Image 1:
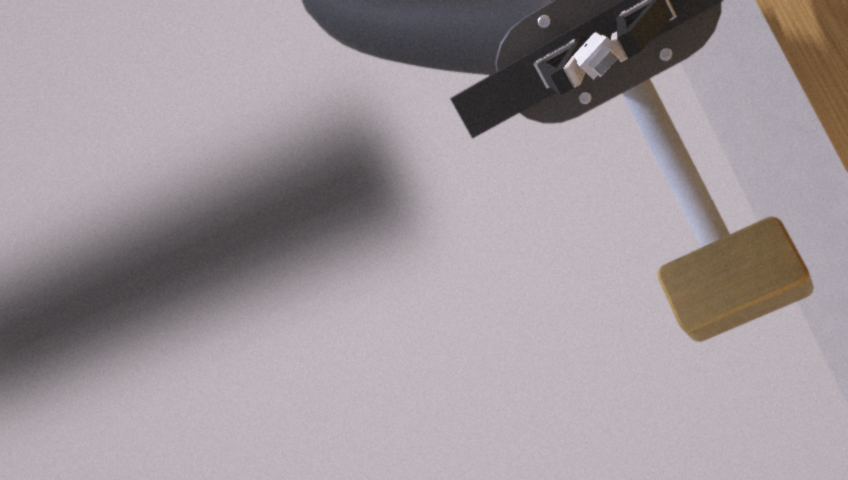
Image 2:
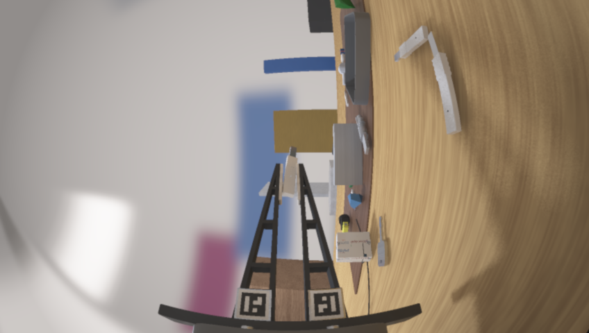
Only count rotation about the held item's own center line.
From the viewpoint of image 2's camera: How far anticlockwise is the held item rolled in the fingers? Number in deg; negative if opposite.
-18
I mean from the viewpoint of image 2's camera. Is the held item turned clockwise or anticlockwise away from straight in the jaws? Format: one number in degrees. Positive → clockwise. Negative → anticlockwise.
18
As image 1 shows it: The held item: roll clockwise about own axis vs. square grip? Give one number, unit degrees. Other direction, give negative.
-18
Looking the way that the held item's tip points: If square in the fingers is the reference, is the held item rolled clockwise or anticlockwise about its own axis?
clockwise
